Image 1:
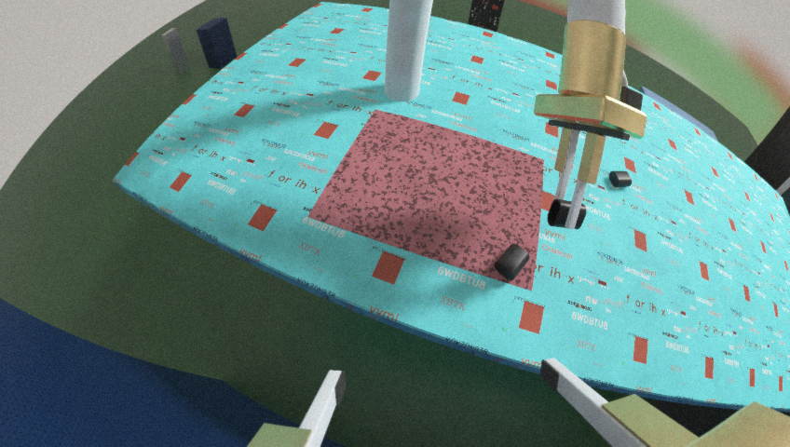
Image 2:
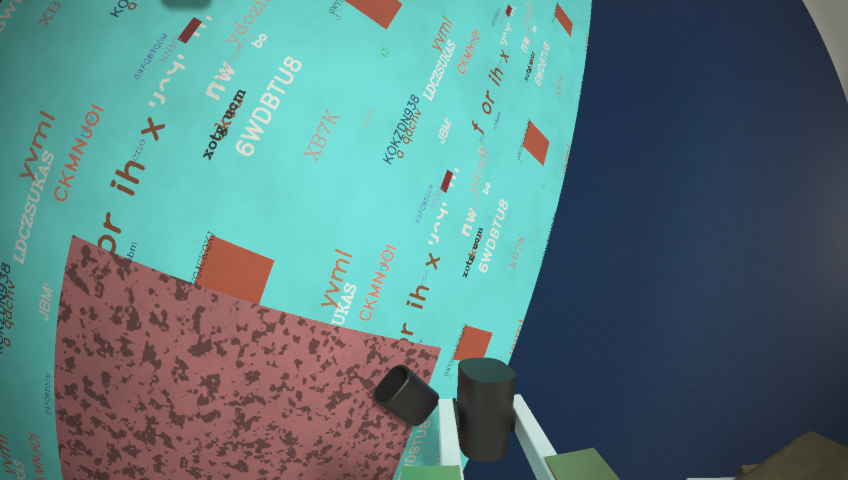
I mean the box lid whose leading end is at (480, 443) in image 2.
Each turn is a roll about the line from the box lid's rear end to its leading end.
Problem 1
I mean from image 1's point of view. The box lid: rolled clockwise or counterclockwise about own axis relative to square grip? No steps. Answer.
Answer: Clockwise
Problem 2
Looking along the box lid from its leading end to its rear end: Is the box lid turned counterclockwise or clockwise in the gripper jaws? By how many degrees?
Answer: 10° clockwise
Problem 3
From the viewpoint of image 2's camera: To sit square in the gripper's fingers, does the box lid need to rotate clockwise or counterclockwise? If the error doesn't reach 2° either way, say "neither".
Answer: Clockwise
